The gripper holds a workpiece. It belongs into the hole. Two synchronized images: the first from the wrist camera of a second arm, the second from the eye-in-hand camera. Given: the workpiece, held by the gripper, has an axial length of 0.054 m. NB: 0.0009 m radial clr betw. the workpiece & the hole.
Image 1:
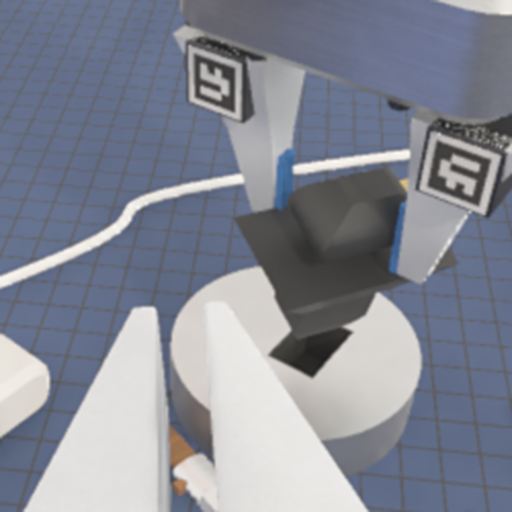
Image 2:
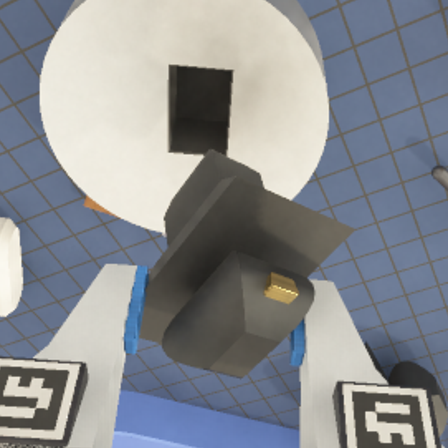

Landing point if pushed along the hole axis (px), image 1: (308, 364)
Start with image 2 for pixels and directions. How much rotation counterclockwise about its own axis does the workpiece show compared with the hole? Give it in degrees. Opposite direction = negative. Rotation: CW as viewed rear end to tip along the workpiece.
-30
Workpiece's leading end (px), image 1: (315, 316)
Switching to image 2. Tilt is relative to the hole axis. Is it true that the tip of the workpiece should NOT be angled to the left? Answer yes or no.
yes
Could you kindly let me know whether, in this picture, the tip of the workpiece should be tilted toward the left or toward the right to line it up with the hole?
The tip should be tilted toward the right.
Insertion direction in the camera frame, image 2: [0.02, -0.69, 0.72]
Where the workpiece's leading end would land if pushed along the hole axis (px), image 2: (212, 141)
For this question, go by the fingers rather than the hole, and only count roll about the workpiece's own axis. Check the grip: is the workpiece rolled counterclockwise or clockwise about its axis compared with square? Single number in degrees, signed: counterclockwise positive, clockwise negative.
-31
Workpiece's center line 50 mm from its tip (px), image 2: (240, 338)
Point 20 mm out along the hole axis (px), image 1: (318, 295)
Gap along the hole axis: 19.7 mm
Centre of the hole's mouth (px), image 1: (311, 343)
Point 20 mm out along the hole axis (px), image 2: (193, 153)
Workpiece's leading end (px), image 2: (208, 182)
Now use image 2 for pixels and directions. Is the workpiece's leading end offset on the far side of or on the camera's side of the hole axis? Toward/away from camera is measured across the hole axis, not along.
Far side
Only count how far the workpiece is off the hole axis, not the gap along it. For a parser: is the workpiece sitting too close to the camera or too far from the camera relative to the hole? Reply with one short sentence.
It is too far from the camera.
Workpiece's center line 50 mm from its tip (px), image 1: (363, 198)
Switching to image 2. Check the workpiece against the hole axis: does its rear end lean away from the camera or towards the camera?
Away
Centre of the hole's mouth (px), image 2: (199, 113)
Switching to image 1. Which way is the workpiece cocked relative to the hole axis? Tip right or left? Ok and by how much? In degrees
Left, 8 degrees
